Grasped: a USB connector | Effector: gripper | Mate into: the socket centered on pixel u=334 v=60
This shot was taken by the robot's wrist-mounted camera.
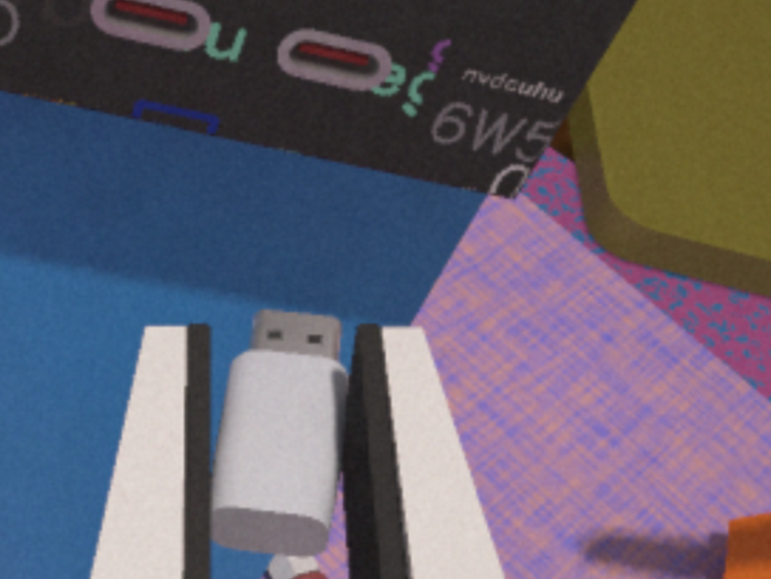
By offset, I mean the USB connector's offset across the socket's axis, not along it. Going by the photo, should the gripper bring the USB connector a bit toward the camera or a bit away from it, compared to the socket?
A bit toward the camera, 13.0 mm.
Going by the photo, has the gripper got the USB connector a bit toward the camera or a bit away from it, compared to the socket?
A bit away from the camera, 13.0 mm.
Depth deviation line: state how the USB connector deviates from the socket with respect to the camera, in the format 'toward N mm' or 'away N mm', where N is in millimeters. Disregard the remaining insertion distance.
away 13.0 mm
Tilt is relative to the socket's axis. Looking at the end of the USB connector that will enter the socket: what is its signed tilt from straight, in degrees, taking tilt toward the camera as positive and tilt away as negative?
-3°
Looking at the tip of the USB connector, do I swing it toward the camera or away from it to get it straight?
Toward
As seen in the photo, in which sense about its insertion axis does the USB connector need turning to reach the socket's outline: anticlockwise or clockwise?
clockwise
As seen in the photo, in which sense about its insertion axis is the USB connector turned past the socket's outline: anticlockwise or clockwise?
anticlockwise
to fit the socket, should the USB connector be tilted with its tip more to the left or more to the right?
left
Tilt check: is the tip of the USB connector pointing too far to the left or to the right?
right
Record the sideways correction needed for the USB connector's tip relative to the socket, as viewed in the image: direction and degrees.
Left, 8°
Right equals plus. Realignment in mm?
5.2 mm
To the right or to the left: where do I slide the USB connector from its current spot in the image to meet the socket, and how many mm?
To the right, 5.2 mm
